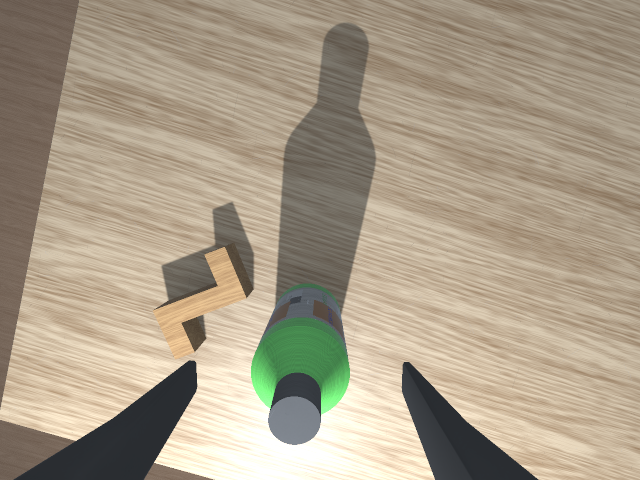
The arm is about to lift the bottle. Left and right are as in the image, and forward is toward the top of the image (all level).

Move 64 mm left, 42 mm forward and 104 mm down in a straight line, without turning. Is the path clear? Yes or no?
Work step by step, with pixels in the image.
Path of the gripper's tip: (299, 375) to (227, 250)
Height above the table: 166 mm to 62 mm
Nothing is in the way.
Answer: Yes
